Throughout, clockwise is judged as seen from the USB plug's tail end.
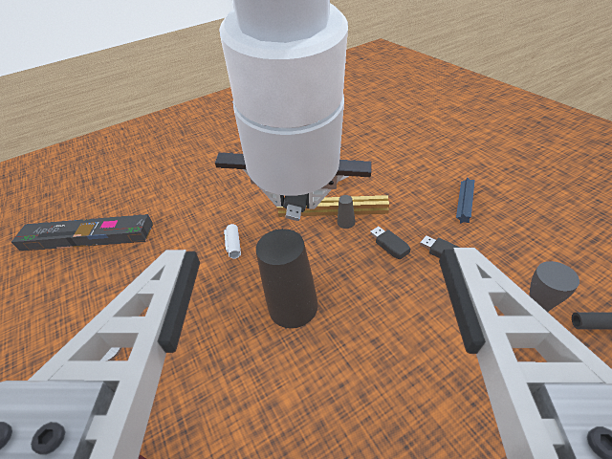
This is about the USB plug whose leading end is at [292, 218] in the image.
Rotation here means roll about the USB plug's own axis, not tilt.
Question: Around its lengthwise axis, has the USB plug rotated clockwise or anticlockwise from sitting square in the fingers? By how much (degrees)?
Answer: 16 degrees anticlockwise

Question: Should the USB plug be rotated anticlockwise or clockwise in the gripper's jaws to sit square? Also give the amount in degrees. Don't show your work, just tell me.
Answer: 16 degrees clockwise
